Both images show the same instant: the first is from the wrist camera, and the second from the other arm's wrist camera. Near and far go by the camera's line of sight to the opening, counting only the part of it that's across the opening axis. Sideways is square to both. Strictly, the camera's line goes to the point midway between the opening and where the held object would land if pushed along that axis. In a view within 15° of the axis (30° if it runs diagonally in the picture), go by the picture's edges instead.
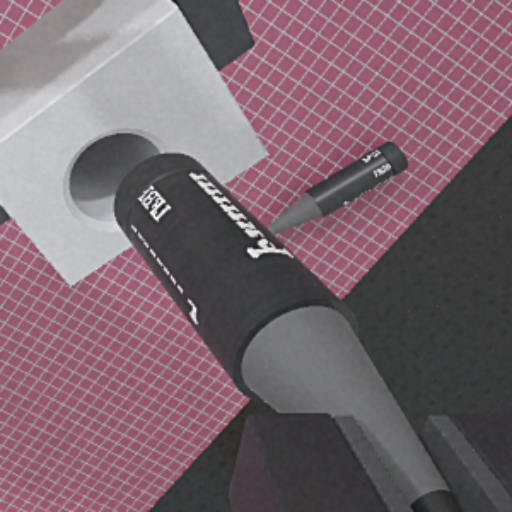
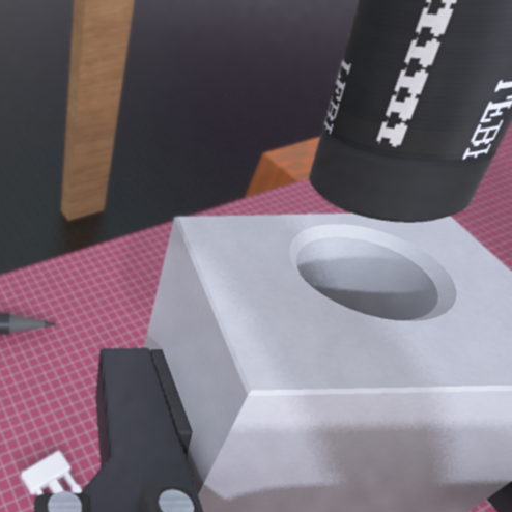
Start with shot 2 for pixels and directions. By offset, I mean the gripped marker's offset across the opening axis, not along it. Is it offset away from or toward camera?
Toward
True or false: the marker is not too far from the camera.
True
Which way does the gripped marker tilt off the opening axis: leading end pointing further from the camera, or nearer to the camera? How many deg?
0.7° nearer
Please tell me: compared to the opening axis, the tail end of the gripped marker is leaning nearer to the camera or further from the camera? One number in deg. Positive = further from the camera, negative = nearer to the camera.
0.7
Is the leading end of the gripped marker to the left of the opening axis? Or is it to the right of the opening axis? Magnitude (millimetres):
3.3 mm left
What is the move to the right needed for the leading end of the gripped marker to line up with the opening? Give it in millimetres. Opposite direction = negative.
3.3
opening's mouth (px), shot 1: [118, 182]
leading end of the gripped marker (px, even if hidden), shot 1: [158, 195]
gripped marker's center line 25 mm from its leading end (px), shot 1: [218, 264]
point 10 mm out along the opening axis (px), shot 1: [131, 203]
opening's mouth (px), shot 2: [368, 267]
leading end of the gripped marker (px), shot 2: [382, 191]
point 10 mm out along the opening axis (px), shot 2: [400, 214]
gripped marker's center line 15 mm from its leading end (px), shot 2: [427, 77]
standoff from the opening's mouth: 14.6 mm
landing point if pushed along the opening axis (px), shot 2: [338, 271]
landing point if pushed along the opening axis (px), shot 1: [138, 164]
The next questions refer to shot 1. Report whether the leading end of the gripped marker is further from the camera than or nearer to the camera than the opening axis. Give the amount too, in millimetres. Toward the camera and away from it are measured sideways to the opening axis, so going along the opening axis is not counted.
1.2 mm nearer
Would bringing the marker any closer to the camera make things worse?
Yes
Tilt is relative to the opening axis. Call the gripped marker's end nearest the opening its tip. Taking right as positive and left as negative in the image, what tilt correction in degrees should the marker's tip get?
4.7°
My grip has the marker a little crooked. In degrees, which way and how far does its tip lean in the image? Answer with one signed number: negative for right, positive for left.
4.7°
